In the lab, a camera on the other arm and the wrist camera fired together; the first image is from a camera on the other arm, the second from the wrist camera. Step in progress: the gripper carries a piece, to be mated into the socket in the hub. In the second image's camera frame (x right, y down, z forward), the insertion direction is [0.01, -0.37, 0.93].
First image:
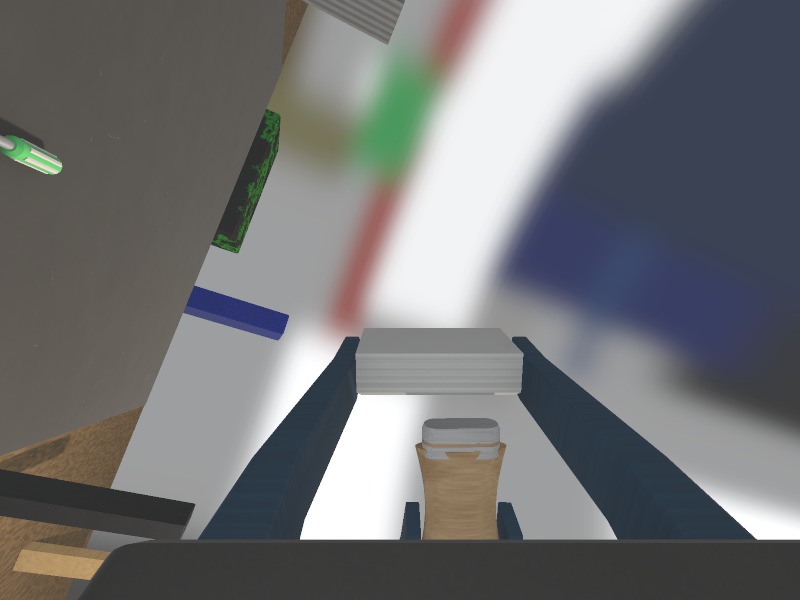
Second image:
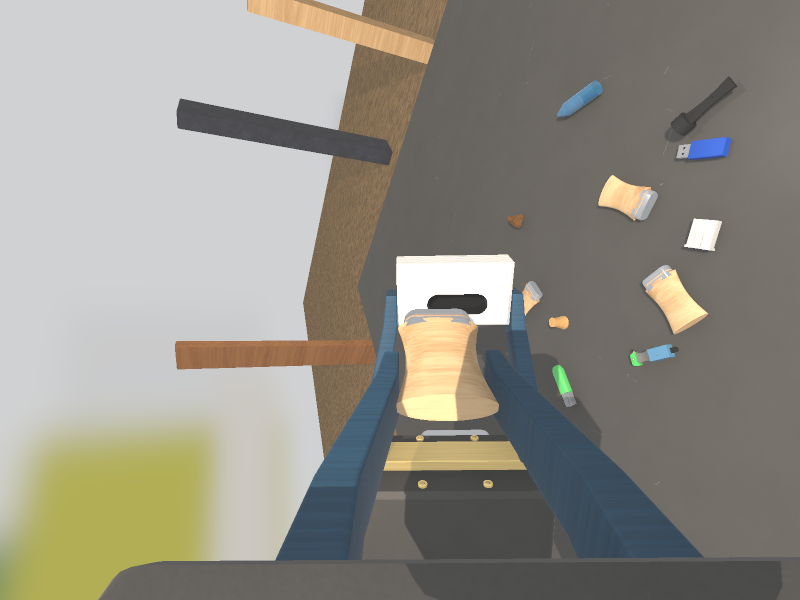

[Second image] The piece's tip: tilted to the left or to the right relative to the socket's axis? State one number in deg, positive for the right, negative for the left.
2

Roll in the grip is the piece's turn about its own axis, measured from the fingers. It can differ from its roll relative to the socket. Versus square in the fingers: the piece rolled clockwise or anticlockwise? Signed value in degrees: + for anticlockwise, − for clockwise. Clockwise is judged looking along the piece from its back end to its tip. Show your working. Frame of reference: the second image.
Across its tip, its midline runs from (406, 318) to (467, 318)
Square in the fingers, that would run from (406, 318) to (467, 318)
So it's rolled about 0°
Answer: 0

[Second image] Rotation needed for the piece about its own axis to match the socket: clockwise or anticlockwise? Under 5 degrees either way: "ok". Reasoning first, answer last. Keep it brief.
Across its tip, its midline runs from (406, 318) to (467, 318)
Matched to the socket, that would run from (406, 318) to (467, 318)
So it's rolled about 0°
Answer: ok

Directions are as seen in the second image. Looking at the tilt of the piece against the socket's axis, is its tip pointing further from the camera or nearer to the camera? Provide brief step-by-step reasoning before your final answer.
Tip at (436, 318)
50 mm back along its center line: (445, 389)
If it were straight, that would be at (446, 378)
The difference has a component of 11.4 px further from the camera
At about 2.41 px/mm, that's 11.4 / 2.41 = 4.7 mm
Its back end leans asin(4.7 / 50) = 5° that way, so its tip points nearer to the camera
Answer: Nearer

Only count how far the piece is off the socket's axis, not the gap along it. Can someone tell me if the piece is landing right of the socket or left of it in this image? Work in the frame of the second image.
It's landing left of it.

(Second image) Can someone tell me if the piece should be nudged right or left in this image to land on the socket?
It should be nudged right.
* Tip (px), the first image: (460, 423)
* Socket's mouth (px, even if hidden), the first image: (431, 383)
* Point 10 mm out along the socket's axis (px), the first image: (431, 407)
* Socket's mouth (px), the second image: (457, 304)
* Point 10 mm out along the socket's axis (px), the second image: (459, 312)
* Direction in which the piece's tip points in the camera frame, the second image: [0.02, -0.47, 0.88]
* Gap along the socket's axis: 16.5 mm
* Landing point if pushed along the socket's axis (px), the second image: (434, 304)
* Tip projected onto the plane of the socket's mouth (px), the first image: (462, 383)

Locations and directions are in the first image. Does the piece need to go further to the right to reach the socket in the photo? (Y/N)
N
